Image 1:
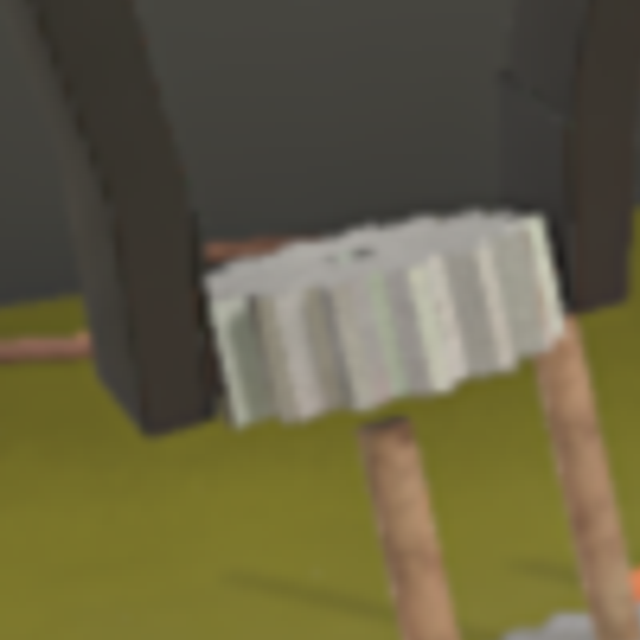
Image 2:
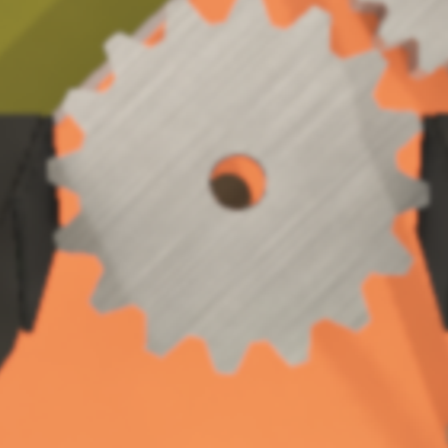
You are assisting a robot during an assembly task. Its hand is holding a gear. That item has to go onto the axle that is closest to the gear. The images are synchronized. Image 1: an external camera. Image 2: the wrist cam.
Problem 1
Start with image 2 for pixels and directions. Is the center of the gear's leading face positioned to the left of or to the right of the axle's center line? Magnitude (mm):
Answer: right, 1.2 mm
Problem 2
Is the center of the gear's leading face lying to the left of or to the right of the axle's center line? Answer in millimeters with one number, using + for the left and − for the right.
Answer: -1.2
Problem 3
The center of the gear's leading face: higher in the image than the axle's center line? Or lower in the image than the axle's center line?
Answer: higher
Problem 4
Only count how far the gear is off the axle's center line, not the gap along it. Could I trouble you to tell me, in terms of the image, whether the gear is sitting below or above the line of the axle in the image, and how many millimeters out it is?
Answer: Above, 1.5 mm
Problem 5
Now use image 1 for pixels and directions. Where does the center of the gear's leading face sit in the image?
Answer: [376, 371]
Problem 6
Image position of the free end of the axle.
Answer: [382, 423]
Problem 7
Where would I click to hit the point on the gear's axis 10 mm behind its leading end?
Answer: [356, 278]
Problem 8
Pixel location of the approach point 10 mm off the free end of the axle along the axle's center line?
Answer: [362, 330]
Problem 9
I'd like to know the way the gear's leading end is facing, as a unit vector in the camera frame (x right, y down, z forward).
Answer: [0.21, 0.98, 0.04]
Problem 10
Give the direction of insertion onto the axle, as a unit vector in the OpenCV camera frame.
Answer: [0.21, 0.98, 0.04]
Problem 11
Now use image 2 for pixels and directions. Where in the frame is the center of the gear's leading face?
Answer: [237, 183]
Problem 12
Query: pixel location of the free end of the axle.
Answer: [227, 196]
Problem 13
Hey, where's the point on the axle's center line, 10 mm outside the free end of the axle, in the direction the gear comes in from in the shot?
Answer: [227, 196]
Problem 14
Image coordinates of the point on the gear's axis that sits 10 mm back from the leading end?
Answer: [237, 182]
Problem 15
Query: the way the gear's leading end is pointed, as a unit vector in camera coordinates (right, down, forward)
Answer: [0.02, 0.00, 1.00]
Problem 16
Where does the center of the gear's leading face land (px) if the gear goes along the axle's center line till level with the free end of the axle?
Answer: [237, 183]
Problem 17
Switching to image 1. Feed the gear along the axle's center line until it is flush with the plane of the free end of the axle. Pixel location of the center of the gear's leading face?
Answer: [387, 419]
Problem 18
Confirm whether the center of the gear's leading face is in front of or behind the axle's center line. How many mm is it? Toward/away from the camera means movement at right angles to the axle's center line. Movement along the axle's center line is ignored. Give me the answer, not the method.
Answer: behind, 1.9 mm
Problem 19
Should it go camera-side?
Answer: Yes.
